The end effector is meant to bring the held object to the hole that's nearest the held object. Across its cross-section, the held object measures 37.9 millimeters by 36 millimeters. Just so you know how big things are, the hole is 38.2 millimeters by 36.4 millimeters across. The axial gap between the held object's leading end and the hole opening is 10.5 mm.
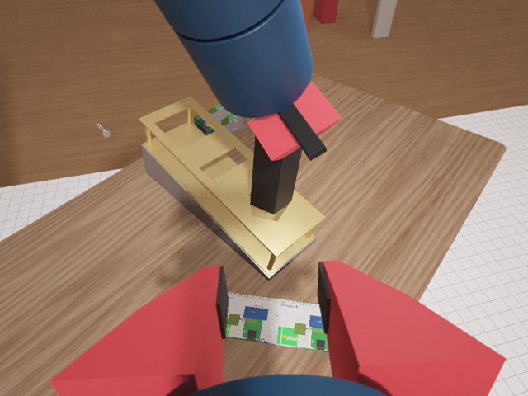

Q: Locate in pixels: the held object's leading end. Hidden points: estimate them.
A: (269, 197)
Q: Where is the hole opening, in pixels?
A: (268, 204)
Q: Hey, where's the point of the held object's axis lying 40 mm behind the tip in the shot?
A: (274, 165)
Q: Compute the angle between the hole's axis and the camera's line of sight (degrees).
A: 37°
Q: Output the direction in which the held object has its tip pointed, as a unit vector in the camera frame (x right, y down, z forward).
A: [-0.08, 0.65, 0.75]
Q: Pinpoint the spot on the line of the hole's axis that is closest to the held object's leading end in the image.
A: (269, 197)
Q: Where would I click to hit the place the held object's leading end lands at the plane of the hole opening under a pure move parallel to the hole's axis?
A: (268, 204)
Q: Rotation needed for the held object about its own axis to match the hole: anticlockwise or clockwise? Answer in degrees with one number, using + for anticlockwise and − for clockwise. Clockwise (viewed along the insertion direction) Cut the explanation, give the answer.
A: 16
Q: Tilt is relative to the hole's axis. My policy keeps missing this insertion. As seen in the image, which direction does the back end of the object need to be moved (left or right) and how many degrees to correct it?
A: Right, 5 degrees
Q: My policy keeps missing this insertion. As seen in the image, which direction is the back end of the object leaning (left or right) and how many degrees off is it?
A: Left, 5 degrees
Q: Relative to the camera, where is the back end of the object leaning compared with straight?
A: Away from the camera
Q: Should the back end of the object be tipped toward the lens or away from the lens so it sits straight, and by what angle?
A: Toward the lens, 3°
